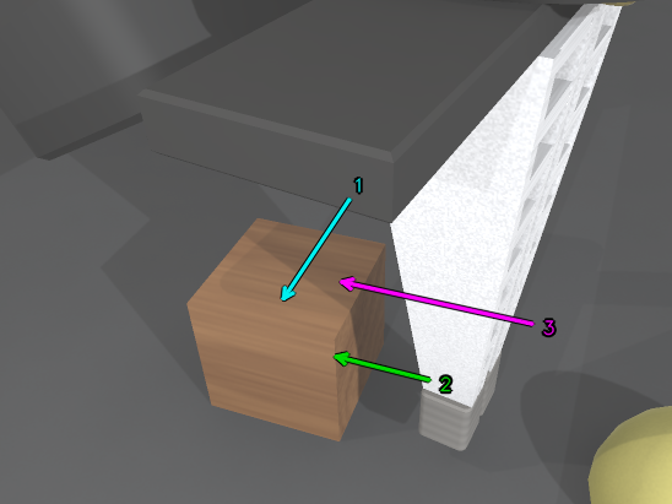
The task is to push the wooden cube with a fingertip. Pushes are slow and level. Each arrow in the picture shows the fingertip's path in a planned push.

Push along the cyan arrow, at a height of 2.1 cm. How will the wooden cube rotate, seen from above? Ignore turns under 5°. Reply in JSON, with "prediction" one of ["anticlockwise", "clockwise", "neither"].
{"prediction": "anticlockwise"}
